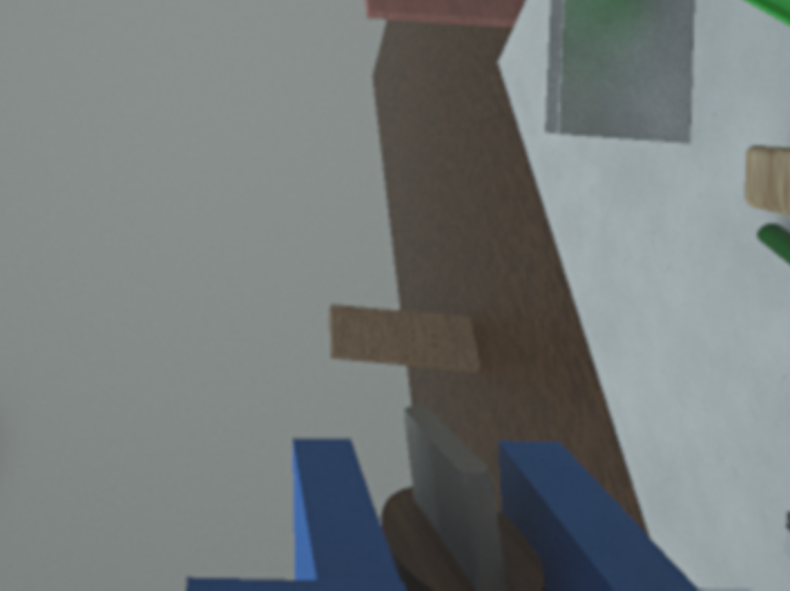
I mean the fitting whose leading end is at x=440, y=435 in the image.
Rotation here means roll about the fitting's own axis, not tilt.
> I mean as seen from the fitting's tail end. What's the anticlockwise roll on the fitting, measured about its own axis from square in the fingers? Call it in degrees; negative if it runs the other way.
-4
